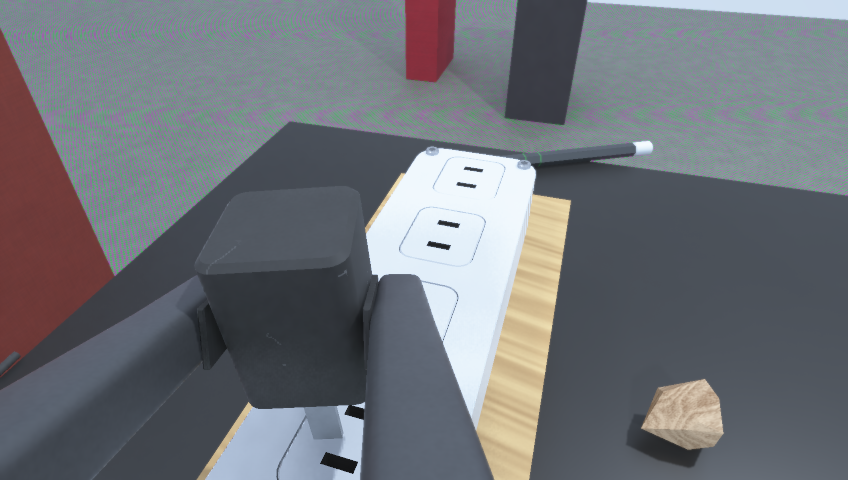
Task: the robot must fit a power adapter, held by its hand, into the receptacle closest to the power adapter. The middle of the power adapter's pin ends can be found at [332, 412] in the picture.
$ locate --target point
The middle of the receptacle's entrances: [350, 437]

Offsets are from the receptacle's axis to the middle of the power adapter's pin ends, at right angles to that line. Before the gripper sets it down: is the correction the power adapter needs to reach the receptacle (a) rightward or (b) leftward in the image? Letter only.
a
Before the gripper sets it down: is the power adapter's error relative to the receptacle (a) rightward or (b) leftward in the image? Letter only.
b
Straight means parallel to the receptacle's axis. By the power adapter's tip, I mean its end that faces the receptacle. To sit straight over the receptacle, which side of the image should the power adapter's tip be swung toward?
Left
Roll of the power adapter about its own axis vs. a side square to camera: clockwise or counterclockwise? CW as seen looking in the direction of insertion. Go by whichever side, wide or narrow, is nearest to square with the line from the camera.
Clockwise
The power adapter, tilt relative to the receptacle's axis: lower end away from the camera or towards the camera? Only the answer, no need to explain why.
Towards
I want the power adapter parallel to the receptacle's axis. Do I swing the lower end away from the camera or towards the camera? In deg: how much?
Away, 3 degrees
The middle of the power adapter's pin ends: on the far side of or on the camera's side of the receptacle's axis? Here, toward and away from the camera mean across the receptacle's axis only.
Far side
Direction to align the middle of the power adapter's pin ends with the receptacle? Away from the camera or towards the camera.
Towards
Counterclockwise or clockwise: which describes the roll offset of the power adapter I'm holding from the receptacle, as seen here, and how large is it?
Counterclockwise, 17°.
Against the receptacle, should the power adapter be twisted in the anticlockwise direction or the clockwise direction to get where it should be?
clockwise
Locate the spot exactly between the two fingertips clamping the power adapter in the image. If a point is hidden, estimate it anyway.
[307, 300]
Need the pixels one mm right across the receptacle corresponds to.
4.6
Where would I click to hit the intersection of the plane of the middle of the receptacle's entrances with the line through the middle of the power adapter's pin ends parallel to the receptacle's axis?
[333, 419]
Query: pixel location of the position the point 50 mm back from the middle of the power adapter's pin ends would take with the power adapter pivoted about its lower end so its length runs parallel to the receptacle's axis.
[304, 235]
